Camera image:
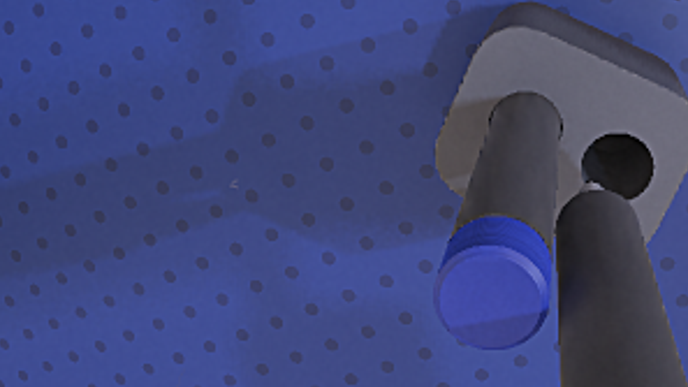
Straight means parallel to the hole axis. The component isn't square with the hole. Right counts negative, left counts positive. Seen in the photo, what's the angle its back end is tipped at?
-2°

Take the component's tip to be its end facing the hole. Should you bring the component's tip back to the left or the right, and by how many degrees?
The right, 2°

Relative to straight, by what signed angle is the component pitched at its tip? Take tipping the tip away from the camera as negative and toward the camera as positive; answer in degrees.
-2°

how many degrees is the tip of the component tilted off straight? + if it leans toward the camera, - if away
-2°

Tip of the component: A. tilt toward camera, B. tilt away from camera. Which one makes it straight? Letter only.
A

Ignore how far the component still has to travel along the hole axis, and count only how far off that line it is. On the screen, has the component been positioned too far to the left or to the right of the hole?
It has been positioned too far to the left.

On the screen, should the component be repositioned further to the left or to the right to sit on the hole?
It should be repositioned further to the right.
